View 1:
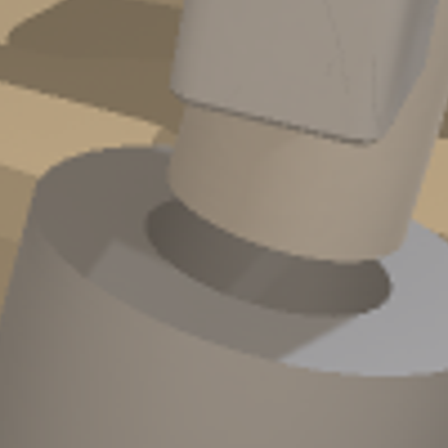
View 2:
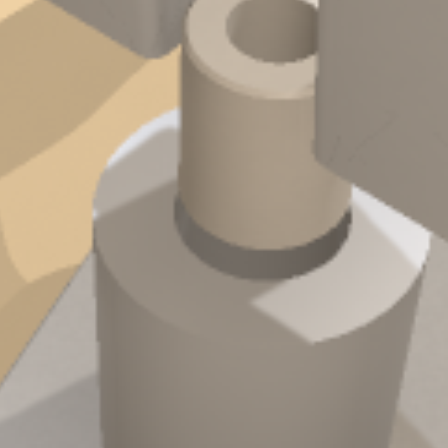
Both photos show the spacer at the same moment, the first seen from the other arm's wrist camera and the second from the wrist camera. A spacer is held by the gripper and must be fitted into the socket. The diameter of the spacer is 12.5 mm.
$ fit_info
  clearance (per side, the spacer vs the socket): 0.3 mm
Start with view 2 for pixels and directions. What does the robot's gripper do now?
It's lined up and straight, so guide it straight in.
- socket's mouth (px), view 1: [268, 255]
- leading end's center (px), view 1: [286, 203]
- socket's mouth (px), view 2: [262, 212]
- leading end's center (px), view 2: [265, 184]
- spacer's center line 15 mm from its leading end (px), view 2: [277, 28]
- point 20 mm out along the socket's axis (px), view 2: [278, 5]
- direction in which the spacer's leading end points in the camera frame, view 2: [-0.06, 0.61, 0.79]
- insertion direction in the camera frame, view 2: [-0.06, 0.61, 0.79]
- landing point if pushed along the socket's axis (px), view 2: [263, 211]
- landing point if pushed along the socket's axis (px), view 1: [270, 255]
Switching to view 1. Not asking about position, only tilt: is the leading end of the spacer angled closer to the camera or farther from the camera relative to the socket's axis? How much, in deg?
0°
